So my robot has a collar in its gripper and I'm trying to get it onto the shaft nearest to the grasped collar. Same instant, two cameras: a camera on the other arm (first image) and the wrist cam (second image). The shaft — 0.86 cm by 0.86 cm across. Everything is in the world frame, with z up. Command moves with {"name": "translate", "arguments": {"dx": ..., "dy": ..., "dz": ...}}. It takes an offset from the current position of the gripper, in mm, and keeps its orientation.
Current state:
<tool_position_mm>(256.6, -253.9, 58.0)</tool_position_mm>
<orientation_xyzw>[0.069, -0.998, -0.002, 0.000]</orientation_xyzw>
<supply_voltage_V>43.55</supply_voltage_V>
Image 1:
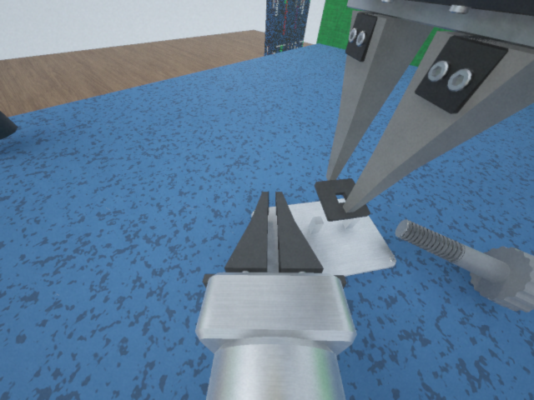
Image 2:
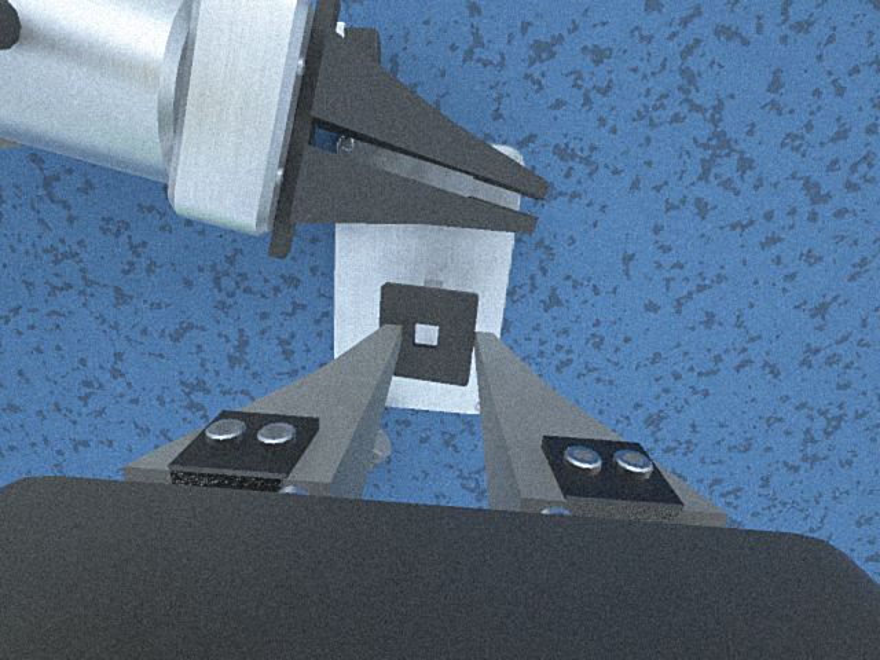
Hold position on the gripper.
{"name": "translate", "arguments": {"dx": 0.0, "dy": 0.0, "dz": 0.0}}
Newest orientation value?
[0.069, -0.998, -0.002, 0.000]
